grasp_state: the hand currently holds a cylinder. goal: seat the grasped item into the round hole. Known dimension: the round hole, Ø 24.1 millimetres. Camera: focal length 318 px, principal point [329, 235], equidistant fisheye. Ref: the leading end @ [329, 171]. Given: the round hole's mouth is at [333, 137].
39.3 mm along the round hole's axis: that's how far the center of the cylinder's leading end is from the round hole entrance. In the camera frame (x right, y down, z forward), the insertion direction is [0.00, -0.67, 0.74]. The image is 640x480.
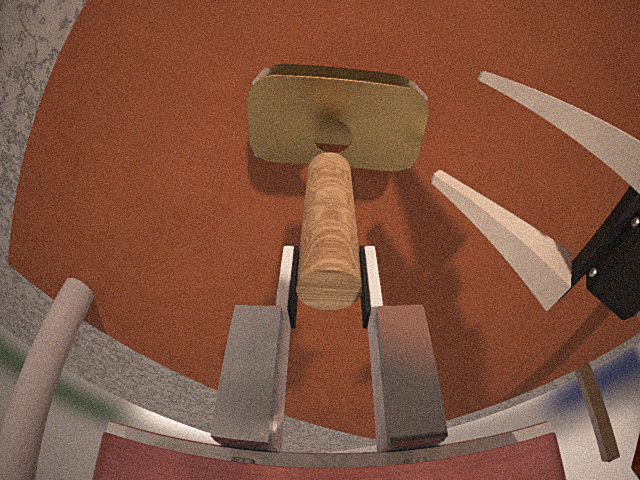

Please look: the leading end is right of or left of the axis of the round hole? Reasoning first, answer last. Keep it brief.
Leading end at [329, 171], round hole at [333, 137]
Gap along the axis ≈ 39.3 mm
Pushed straight in, it lands at [329, 140]
Its miss has a component of 3.8 px left
Scale that way ≈ 1.6 px/mm
Offset = 3.8 / 1.6 = 2.4 mm
So: Left
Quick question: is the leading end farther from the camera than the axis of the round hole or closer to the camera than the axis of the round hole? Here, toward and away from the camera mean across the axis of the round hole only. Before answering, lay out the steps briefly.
Leading end at [329, 171], round hole at [333, 137]
Gap along the axis ≈ 39.3 mm
Pushed straight in, it lands at [329, 140]
Its miss has a component of 2.4 px farther from the camera
Scale that way ≈ 1.44 px/mm
Offset = 2.4 / 1.44 = 1.7 mm
So: Farther
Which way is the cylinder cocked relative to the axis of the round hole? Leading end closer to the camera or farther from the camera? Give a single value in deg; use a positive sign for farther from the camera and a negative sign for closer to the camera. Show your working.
If it were straight, the cylinder would be seen about 30° from end-on
It's seen about 30° from end-on
Its back end leans 30 - 30 = 0°
So: 0
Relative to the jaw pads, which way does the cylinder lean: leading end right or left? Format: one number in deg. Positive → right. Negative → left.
0
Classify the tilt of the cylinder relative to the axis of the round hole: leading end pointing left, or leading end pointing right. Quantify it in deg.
0°
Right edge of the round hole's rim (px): [352, 137]
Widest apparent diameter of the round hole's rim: 39 px
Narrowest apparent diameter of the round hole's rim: 35 px
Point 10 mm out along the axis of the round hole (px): [333, 144]
